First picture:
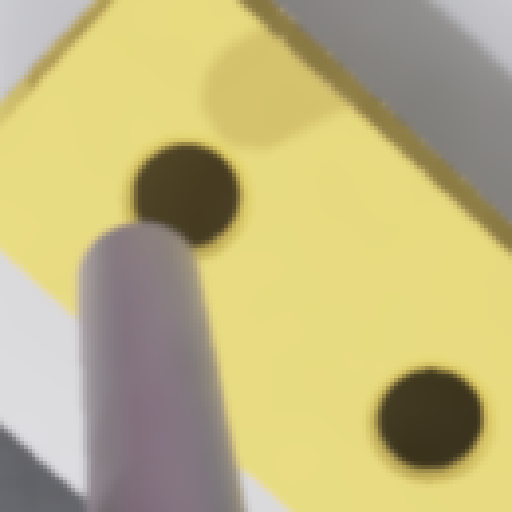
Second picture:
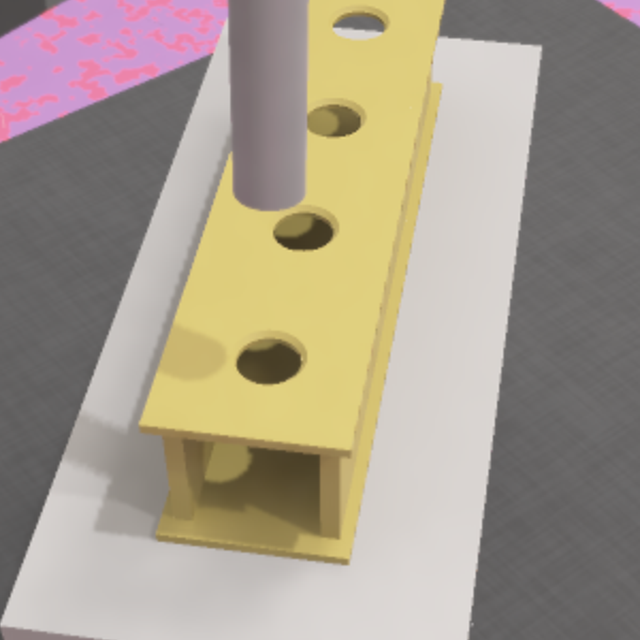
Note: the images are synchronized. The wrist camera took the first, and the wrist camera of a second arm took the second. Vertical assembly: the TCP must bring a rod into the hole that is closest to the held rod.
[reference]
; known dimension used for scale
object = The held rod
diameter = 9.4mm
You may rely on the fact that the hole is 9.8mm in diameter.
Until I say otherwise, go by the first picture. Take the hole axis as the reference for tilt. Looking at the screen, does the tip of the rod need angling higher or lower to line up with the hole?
Lower
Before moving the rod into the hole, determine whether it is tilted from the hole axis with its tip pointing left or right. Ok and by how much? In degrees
left, 4 deg
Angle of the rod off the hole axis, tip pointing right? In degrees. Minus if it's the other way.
-4
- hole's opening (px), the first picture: [186, 198]
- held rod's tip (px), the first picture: [138, 282]
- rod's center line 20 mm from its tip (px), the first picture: [149, 374]
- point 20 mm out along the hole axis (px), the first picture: [183, 250]
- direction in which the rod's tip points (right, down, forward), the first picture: [0.00, -0.32, 0.95]
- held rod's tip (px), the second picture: [269, 190]
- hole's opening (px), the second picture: [268, 357]
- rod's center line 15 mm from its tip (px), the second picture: [268, 83]
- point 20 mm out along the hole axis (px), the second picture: [263, 251]
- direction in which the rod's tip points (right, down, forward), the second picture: [-0.02, 0.70, 0.71]
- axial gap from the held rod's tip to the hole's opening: 32.5 mm
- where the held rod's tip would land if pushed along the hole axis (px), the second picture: [277, 371]
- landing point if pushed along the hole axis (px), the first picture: [149, 192]
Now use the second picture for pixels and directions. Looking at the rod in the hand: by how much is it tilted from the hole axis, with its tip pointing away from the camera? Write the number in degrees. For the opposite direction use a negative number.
-5
